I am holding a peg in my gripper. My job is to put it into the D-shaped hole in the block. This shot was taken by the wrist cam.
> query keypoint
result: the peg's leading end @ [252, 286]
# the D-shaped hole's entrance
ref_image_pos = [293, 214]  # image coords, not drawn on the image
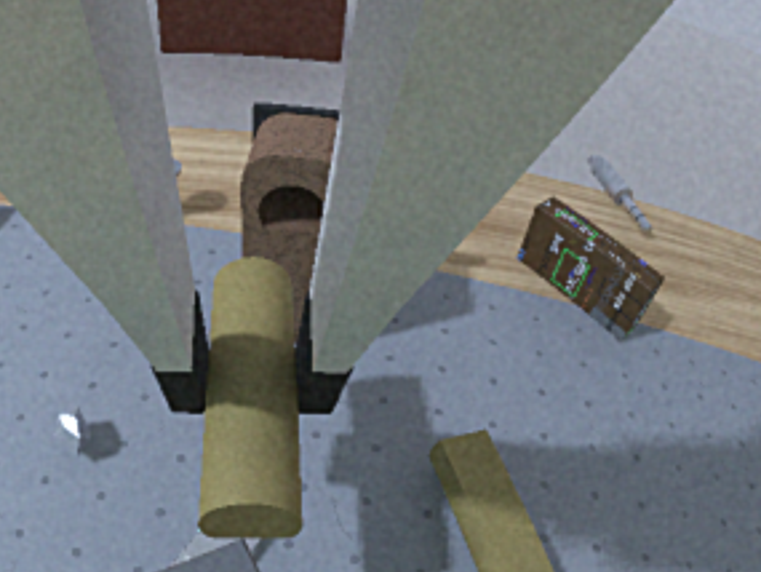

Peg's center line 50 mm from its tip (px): [251, 452]
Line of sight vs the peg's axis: 43°
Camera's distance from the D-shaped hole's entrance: 18.4 cm
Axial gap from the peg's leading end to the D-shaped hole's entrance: 34 mm
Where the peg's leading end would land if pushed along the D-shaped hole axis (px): [271, 212]
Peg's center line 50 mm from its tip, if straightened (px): [212, 448]
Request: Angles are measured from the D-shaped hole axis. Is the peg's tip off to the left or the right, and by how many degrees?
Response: The left, 9°
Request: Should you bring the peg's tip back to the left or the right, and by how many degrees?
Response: The right, 9°
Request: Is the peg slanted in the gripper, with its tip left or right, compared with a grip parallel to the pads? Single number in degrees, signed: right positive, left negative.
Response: 0
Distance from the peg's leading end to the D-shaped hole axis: 7 mm
